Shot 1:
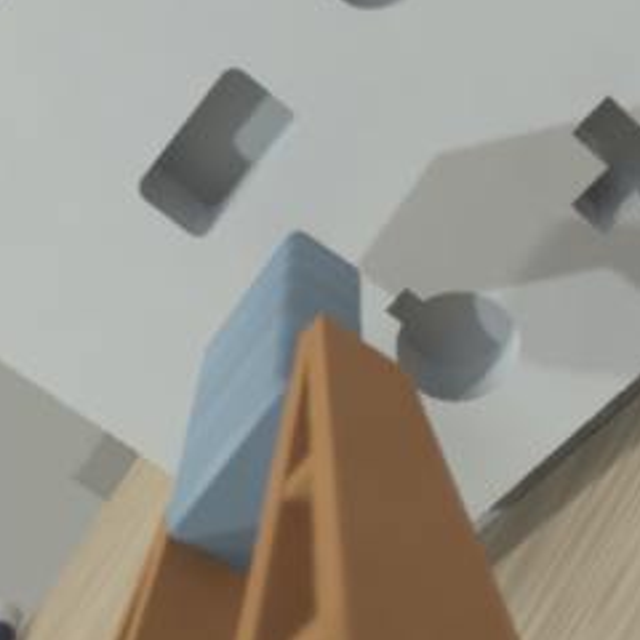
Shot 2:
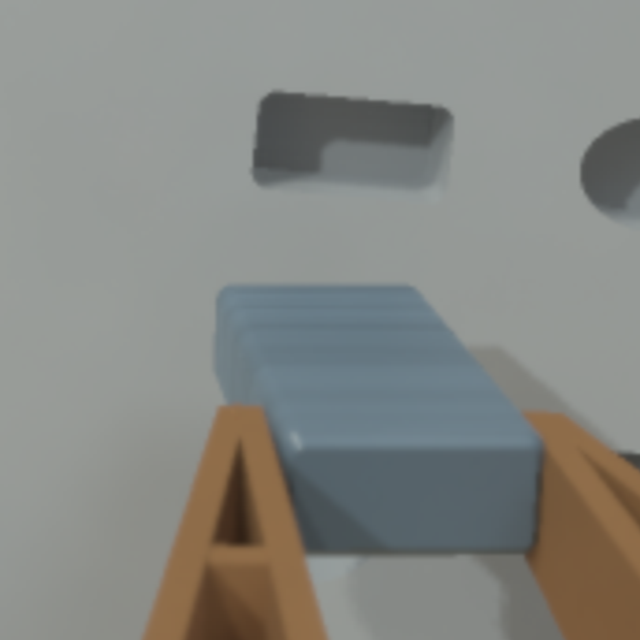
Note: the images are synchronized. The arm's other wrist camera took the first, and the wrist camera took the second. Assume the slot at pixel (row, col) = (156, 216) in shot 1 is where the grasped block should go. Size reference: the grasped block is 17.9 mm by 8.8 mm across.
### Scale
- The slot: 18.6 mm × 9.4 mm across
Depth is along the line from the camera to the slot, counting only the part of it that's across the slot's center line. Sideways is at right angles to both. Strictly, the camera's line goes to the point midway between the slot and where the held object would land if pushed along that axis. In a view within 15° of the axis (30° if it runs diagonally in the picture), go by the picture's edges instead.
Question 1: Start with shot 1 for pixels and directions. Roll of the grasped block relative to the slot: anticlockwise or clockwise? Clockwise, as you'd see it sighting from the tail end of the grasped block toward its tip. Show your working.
Across its tip, its midline runs from (253, 294) to (309, 331)
Matched to the slot, that would run from (254, 292) to (308, 332)
So it's rolled about 4° anticlockwise
Final answer: anticlockwise
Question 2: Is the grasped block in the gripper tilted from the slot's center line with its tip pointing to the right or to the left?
left
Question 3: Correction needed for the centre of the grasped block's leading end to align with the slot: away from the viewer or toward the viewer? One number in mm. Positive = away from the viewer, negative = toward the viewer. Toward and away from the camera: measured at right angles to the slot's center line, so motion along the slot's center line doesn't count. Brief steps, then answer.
Shot 1: tip at (281, 312), slot at (216, 156)
Shot 2: tip at (316, 331), slot at (353, 147)
Let g be the gap along the axis, d the offset away from shot 1's camera, and s the offset to the right in shot 1
s ≈ 11.3 mm
In shot 1 it looks 11.9 mm out along the axis: 0.36 g + 0.93 d - 0.11 s = 11.9
In shot 2 it looks 10.7 mm out along the axis: 0.25 g - 0.34 d + 0.9 s = 10.7
Solving: g = 14.0 mm, d = 8.7 mm
Final answer: -8.7
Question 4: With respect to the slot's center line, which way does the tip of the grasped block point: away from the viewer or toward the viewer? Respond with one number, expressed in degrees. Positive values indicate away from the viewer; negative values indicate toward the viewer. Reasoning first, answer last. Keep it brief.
If it were straight, the grasped block would be seen about 27° from end-on
It's seen about 24° from end-on
Its tail end leans 27 - 24 = 3° toward the viewer, so its tip points away from the viewer
Final answer: +3
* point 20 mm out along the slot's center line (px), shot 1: (187, 226)
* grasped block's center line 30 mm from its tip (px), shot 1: (265, 459)
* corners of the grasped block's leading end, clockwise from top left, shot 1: (297, 233), (354, 272), (266, 386), (211, 351)
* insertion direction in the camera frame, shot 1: [0.01, -0.56, 0.83]
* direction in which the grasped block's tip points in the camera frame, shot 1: [-0.03, -0.53, 0.85]
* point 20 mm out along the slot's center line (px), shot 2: (390, 197)
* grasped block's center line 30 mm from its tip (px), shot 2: (400, 473)
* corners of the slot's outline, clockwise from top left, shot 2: (260, 89), (457, 107), (445, 205), (249, 187)
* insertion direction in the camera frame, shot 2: [0.00, -0.12, 0.99]
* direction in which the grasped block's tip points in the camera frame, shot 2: [-0.06, -0.14, 0.99]
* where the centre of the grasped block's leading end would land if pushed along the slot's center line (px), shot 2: (296, 284)
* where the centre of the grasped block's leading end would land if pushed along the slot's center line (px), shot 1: (292, 258)
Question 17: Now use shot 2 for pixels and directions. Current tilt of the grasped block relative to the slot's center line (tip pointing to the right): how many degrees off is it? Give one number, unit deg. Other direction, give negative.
-3
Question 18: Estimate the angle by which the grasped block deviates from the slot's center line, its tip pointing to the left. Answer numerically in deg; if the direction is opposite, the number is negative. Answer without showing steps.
+3
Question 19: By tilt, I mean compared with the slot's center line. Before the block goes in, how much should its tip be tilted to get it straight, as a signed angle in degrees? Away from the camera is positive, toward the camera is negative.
+2°
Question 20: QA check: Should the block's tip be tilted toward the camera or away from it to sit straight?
The tip should be tilted 2° away from the camera.
